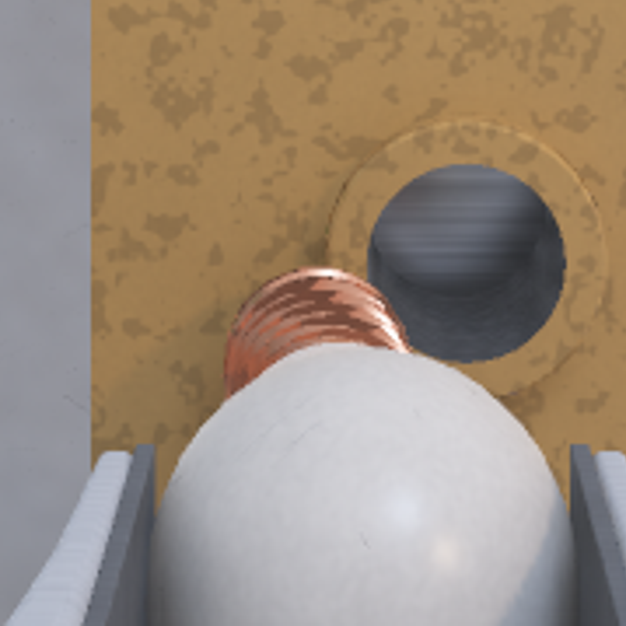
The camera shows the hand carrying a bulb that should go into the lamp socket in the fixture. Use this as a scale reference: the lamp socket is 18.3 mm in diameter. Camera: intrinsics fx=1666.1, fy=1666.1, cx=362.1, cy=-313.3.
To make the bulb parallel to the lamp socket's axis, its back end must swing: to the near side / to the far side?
Near side
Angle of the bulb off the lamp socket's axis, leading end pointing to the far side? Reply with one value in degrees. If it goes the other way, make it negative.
-3
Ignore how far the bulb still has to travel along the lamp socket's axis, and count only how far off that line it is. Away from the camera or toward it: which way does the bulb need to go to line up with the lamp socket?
toward
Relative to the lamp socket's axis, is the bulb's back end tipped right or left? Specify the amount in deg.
Right, 7 degrees
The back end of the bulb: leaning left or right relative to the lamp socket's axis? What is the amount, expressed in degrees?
Right, 7 degrees
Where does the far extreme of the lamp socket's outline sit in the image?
(470, 362)
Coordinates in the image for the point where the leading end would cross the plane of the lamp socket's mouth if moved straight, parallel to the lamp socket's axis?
(314, 348)
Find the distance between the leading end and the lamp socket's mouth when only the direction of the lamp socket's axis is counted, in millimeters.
1 mm
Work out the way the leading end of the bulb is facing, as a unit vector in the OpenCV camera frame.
[-0.12, -0.04, 0.99]
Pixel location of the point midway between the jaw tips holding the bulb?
(362, 566)
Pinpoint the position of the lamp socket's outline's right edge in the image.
(565, 259)
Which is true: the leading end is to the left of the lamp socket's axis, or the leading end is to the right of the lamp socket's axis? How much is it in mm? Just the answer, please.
Left, 14 mm
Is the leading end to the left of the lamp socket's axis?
Yes
